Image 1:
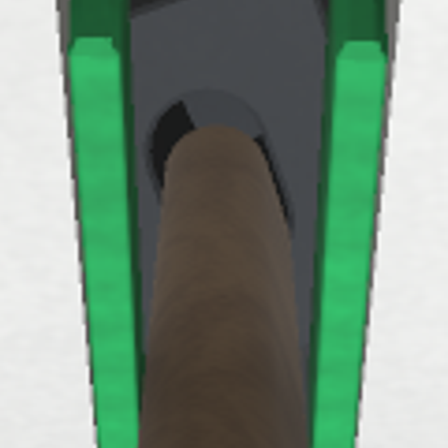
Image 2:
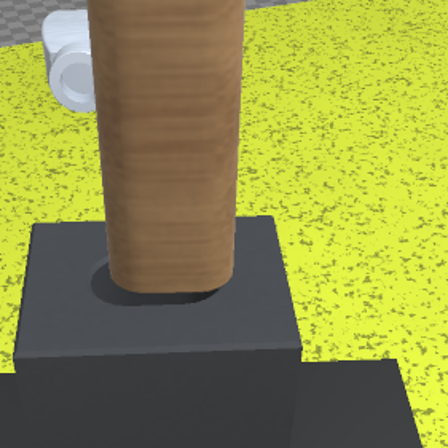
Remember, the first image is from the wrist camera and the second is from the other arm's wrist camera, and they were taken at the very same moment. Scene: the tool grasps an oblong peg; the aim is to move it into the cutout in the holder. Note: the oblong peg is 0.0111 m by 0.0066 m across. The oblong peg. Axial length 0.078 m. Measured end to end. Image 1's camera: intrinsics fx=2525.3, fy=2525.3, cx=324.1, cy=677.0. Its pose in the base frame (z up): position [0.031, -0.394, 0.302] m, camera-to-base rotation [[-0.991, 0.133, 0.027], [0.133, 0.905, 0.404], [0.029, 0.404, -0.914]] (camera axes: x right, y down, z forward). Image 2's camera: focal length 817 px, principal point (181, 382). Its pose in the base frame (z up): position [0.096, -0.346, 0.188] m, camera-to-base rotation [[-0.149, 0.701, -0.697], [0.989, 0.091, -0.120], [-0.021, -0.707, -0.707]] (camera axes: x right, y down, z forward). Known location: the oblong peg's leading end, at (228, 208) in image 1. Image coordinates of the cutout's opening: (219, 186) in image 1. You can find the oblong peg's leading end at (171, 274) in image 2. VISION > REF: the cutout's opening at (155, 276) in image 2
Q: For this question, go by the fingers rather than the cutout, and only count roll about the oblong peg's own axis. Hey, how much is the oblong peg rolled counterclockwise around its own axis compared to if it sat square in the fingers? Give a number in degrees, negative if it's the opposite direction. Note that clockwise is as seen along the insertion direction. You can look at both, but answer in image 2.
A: 18

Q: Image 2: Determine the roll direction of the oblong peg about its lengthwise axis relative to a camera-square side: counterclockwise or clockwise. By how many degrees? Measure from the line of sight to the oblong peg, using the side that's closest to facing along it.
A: 0 degrees
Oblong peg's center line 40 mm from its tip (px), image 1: (227, 408)
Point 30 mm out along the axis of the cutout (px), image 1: (217, 322)
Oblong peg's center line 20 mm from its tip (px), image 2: (167, 57)
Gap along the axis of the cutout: 0.2 mm
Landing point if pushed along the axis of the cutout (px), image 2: (171, 276)
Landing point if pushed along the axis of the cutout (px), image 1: (228, 208)
